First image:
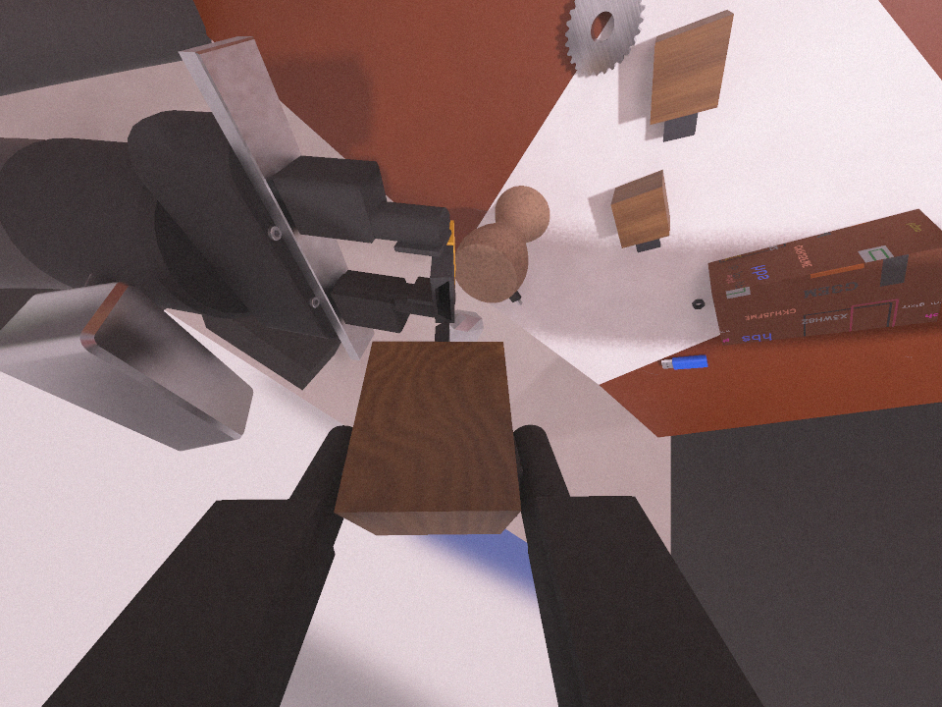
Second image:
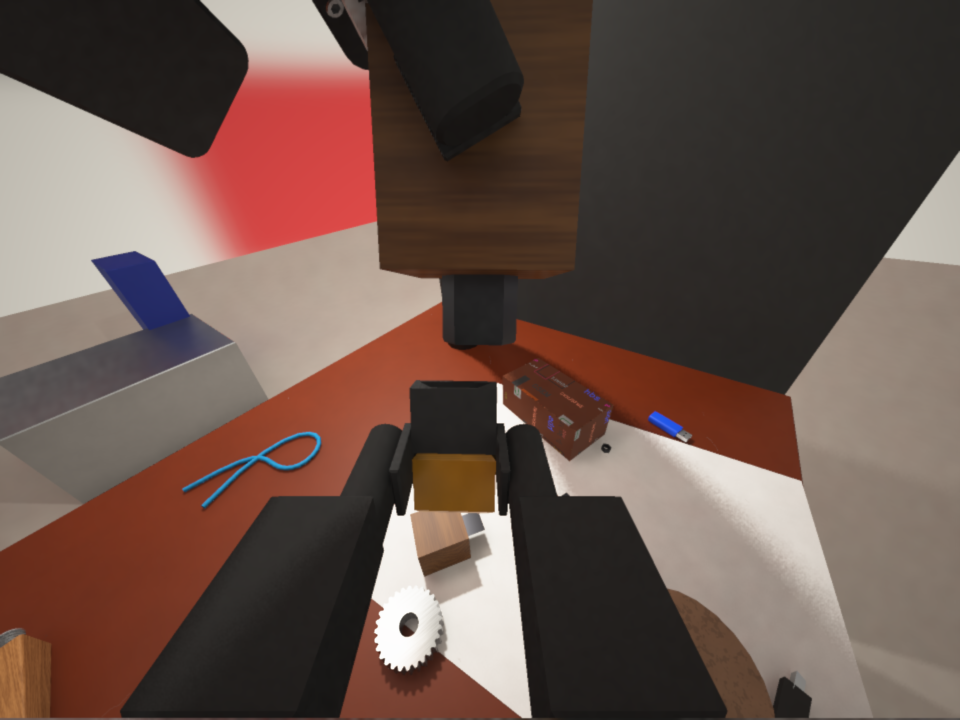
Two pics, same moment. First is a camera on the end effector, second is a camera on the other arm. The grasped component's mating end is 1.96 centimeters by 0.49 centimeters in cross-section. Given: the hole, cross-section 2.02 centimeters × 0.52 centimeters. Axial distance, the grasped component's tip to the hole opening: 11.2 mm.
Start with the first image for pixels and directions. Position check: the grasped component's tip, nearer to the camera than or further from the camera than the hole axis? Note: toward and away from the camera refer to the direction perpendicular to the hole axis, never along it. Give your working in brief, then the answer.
The first image: tip at (443,336), hole at (443,302)
The second image: tip at (478,343), hole at (454,384)
Let g be the gap along the axis, d the offset away from the first image's camera, and s the offset to the right in the first image
s ≈ 0.6 mm
In the first image it looks 12.3 mm out along the axis: 0.69 g + 0.72 d = 12.3
In the second image it looks 10.5 mm out along the axis: 0.96 g - 0.06 d + 0.28 s = 10.5
Solving: g = 11.2 mm, d = 6.4 mm
Answer: Further

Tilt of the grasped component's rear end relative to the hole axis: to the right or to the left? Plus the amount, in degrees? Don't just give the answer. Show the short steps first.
Tip at (443,336)
50 mm back along its center line: (436,483)
If it were straight, that would be at (436,483)
The difference has a component of 0.0 px to the right
At about 3.82 px/mm, that's 0.0 / 3.82 = 0.0 mm
Its rear end leans asin(0.0 / 50) = 0° that way
Answer: 0 degrees
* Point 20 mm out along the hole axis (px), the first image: (441,345)
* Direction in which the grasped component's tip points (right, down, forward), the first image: [-0.01, -0.80, 0.60]
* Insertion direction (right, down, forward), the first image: [-0.01, -0.80, 0.60]
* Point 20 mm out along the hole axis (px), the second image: (454,309)
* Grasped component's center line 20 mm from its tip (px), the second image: (479,263)
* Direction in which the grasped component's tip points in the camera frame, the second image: [-0.01, 0.98, 0.21]
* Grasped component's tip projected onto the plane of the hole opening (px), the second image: (478,384)
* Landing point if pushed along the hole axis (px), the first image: (444,314)
